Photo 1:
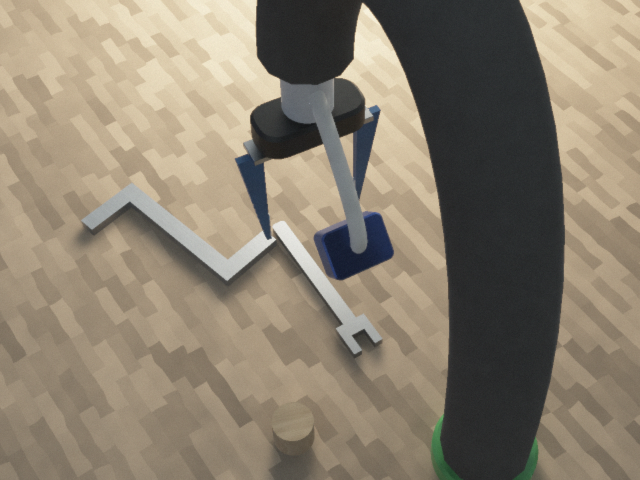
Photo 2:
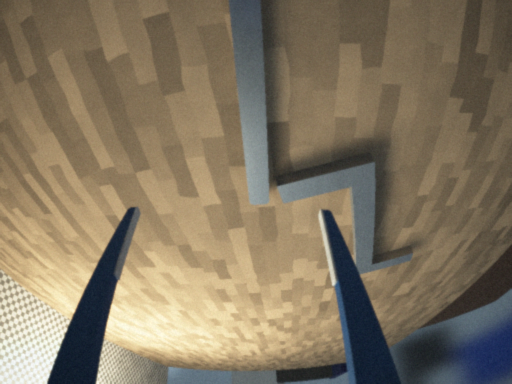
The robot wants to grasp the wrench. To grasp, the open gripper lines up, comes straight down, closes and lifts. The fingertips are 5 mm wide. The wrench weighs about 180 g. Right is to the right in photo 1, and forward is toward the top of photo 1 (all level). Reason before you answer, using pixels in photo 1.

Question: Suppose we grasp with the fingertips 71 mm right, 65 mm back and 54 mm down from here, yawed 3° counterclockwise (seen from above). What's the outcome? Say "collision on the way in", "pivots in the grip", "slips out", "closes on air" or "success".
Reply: Open fingertips: (348, 327) and (426, 288)
Their height above the table: 2 mm
Way in: a finger hits the wrench at (349, 325).
Answer: collision on the way in
